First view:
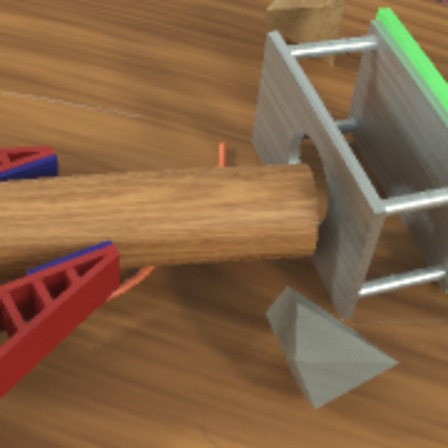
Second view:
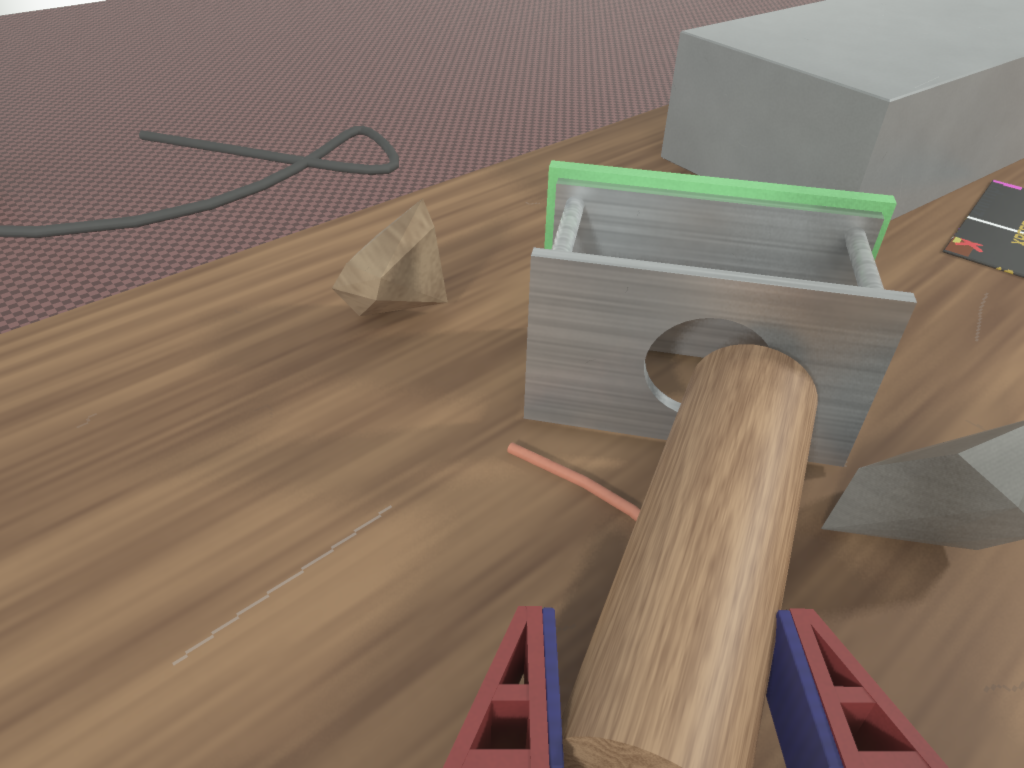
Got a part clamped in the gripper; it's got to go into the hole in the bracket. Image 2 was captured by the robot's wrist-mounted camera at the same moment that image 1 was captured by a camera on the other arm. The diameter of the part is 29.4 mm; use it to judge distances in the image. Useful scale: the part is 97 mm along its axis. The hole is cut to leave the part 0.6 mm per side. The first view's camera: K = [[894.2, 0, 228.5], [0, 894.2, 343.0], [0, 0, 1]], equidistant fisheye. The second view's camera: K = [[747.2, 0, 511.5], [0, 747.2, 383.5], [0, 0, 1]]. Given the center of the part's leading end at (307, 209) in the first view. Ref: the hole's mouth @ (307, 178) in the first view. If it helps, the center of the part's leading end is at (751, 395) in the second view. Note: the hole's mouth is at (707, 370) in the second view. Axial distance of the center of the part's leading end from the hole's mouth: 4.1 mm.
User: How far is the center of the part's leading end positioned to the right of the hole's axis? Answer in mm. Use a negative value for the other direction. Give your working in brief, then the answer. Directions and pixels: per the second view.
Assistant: Tip at (751, 395), hole at (707, 370)
Gap along the axis ≈ 4.1 mm
Pushed straight in, it lands at (750, 384)
Its miss has a component of 42.2 px to the right
Scale that way ≈ 4.3 px/mm
Offset = 42.2 / 4.3 = 9.8 mm
Answer: 9.8

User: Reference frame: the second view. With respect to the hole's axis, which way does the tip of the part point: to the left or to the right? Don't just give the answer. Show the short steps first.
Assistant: Tip at (751, 395)
50 mm back along its center line: (706, 555)
If it were straight, that would be at (763, 565)
The difference has a component of 56.7 px to the left
At about 5.5 px/mm, that's 56.7 / 5.5 = 10.3 mm
Its tail end leans asin(10.3 / 50) = 12° that way, so its tip points to the right
Answer: right

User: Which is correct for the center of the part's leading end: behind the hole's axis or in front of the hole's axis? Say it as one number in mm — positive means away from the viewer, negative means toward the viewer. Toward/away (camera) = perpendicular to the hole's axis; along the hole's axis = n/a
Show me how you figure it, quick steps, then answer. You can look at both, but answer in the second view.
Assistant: The second view: tip at (751, 395), hole at (707, 370)
The first view: tip at (307, 209), hole at (307, 178)
Let g be the gap along the axis, d the offset away from the second view's camera, and s the offset to the right in the second view
s ≈ 9.8 mm
In the second view it looks 5.9 mm out along the axis: 0.62 g + 0.79 d - 0.03 s = 5.9
In the first view it looks 1.9 mm out along the axis: 0.93 g + 0.21 d - 0.3 s = 1.9
Solving: g = 4.2 mm, d = 4.6 mm
Answer: 4.6
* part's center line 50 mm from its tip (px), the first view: (147, 218)
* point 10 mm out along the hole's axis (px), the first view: (278, 184)
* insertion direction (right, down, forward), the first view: [0.94, -0.23, 0.25]
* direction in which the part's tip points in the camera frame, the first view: [0.99, -0.07, 0.12]
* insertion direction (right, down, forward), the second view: [0.20, -0.63, 0.75]
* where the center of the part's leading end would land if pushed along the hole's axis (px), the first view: (319, 207)

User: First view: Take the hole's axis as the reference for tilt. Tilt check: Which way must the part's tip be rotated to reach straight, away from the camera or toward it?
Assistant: The tip must be rotated 9° away from the camera.
